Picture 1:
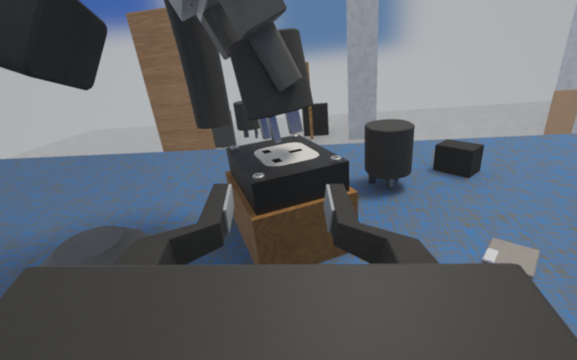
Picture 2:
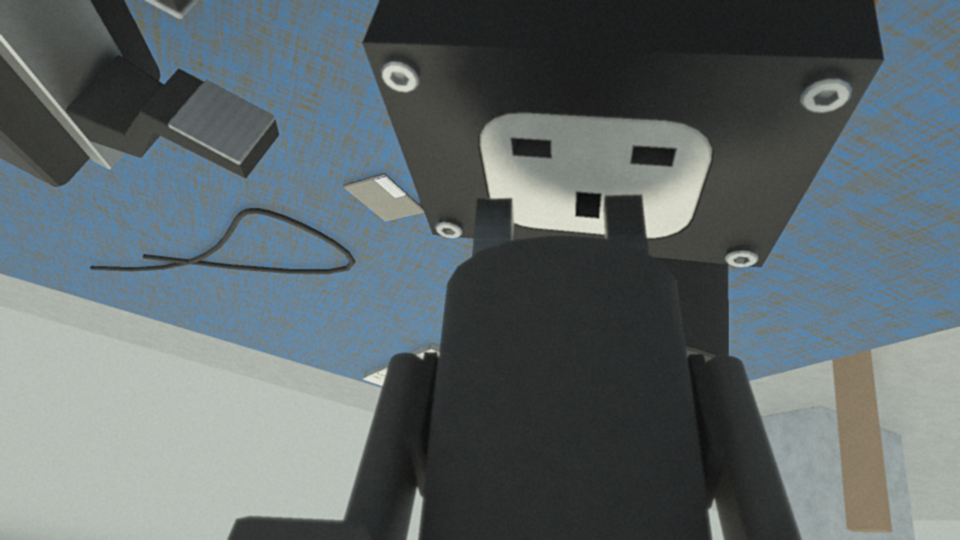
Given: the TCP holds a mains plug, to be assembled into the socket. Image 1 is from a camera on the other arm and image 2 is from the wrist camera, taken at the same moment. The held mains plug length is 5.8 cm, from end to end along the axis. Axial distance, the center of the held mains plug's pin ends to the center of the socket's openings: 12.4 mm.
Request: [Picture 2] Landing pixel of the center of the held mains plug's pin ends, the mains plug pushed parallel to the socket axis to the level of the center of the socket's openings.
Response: [566, 182]
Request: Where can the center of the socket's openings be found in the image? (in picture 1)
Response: [285, 153]
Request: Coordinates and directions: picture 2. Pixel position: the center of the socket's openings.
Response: [589, 183]
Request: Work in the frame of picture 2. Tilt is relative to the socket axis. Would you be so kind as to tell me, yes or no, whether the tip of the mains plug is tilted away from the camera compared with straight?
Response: Yes
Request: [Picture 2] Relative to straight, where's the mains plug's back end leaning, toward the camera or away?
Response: It's leaning toward the camera.
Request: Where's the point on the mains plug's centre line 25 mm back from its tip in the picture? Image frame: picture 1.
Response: [276, 96]
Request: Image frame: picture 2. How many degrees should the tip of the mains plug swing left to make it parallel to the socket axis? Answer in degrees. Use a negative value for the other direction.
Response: -8
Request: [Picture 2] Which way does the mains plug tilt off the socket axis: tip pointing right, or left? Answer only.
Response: left
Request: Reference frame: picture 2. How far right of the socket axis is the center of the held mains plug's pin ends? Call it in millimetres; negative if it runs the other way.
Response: -4.4
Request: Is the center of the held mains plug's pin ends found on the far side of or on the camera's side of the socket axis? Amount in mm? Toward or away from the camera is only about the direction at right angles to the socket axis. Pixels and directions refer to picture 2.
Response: far side, 0.4 mm
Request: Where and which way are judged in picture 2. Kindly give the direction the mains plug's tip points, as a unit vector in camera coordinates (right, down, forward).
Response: [0.07, -0.83, 0.55]
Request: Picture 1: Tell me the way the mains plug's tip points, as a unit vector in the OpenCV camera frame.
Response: [0.22, 0.93, 0.29]
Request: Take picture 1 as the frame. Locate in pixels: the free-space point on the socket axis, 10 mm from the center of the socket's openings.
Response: [283, 138]
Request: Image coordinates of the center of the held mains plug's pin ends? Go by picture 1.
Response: [285, 136]
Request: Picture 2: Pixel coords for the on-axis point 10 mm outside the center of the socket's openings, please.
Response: [583, 226]
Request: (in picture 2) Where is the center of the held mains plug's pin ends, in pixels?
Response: [558, 234]
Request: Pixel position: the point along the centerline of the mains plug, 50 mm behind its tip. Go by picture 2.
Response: [561, 514]
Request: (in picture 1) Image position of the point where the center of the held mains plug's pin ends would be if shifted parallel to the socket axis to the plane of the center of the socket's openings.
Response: [287, 154]
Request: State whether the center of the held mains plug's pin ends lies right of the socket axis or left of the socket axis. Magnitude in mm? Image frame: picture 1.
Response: right, 1.5 mm
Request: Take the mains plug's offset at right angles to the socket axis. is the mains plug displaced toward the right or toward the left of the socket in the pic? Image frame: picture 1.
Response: toward the right
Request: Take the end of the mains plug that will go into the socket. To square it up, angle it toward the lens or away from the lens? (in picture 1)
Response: Away from the lens
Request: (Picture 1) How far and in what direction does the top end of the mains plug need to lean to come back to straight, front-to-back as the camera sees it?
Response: 6° toward the camera
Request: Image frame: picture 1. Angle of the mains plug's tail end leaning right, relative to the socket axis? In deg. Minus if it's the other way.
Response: -7
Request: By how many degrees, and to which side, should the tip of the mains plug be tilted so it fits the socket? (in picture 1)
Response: 7° to the left
